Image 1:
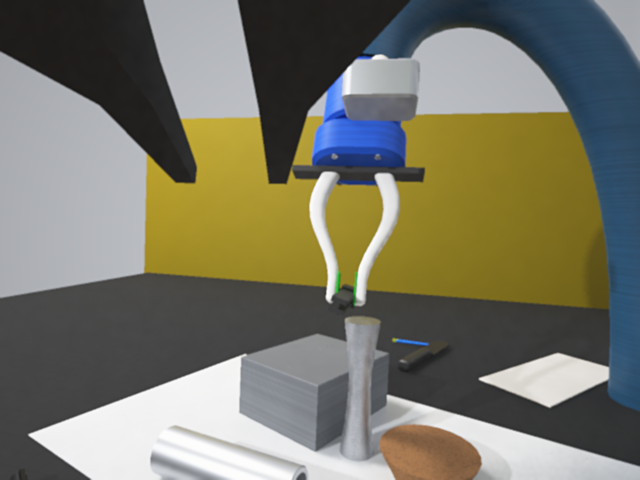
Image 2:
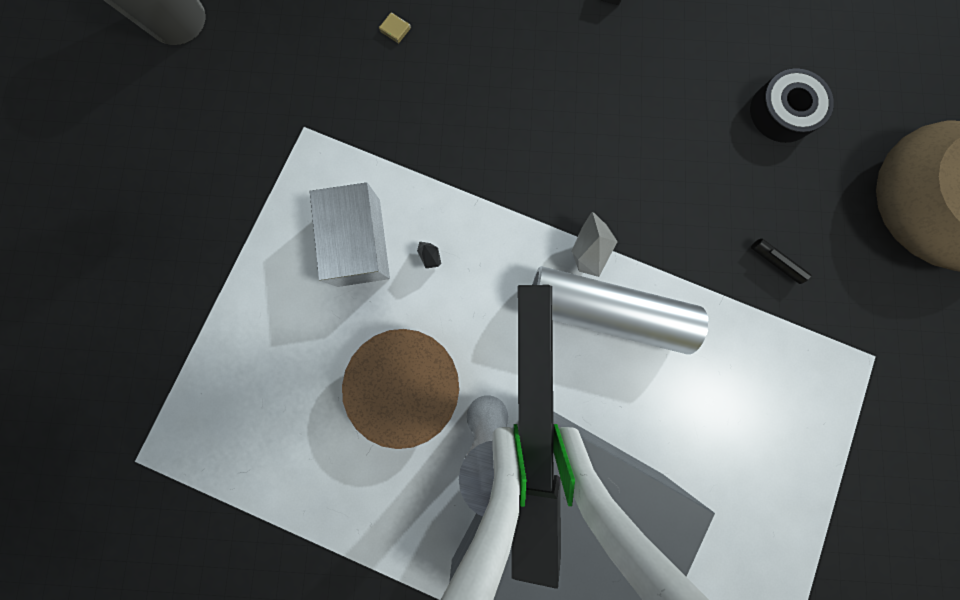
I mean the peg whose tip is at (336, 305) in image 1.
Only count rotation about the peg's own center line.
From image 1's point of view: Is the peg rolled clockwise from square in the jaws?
Yes
